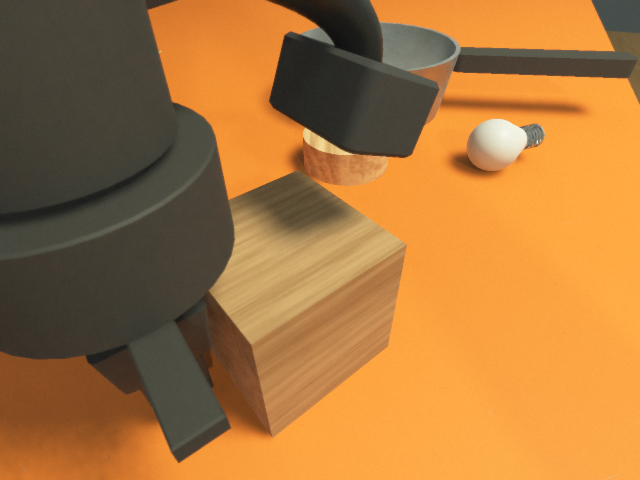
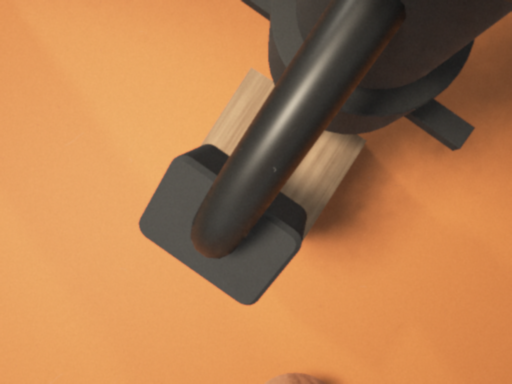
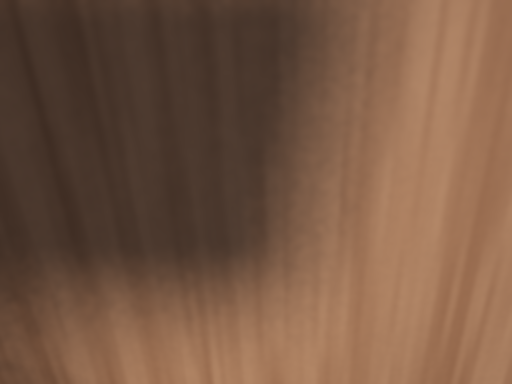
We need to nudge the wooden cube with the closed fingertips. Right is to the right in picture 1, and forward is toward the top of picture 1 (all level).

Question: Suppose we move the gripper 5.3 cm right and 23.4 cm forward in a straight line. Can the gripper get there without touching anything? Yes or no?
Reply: No
